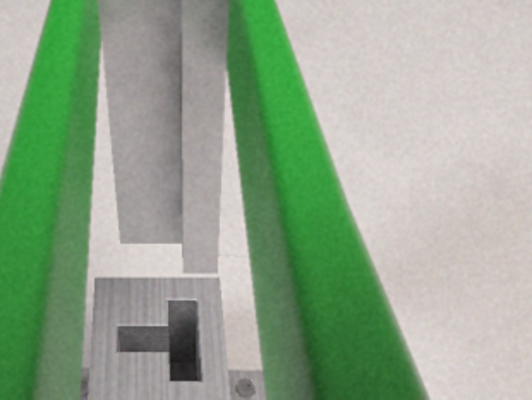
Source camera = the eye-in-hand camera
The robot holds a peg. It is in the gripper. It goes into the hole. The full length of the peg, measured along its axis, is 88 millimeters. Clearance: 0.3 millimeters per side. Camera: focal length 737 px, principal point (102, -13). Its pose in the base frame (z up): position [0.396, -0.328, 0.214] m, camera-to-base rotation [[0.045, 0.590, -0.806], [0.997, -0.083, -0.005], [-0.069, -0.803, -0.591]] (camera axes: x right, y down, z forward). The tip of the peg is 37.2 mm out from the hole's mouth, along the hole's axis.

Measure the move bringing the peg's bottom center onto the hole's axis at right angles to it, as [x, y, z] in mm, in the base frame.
[-0.4, -2.6, 0.0]
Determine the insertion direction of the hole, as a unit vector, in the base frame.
[0.00, 0.00, -1.00]
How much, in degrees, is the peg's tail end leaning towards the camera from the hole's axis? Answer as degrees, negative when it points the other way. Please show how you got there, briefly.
Bottom at (167, 232)
50 mm back along its center line: (161, 20)
If it were straight, that would be at (160, 20)
The difference has a component of 0.0 px further from the camera
At about 4.41 px/mm, that's 0.0 / 4.41 = 0.0 mm
Its tail end leans asin(0.0 / 50) = 0° that way
=> 0
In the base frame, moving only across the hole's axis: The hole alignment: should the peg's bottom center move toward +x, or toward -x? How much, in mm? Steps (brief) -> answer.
Move to the right ≈ -2.6 mm, along [0.07, 1.00, 0.00]
Move further from the camera ≈ 0.2 mm, along [-1.00, 0.07, 0.00]
x: -2.6 × 0.07 + 0.2 × -1.0 = -0.4 mm
=> -x, 0.4 mm
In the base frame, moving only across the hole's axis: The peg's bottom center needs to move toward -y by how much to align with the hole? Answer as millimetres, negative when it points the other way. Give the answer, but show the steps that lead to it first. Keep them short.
Move to the right ≈ -2.6 mm, along [0.07, 1.00, 0.00]
Move further from the camera ≈ 0.2 mm, along [-1.00, 0.07, 0.00]
y: -2.6 × 1.0 + 0.2 × 0.07 = -2.6 mm
=> +2.6
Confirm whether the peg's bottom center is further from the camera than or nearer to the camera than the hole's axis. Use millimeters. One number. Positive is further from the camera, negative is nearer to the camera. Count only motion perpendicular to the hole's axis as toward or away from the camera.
-0.2
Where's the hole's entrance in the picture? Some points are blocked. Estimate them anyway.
(157, 338)
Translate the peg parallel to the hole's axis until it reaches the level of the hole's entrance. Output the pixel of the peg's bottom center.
(170, 338)
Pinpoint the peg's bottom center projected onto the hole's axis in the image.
(152, 232)
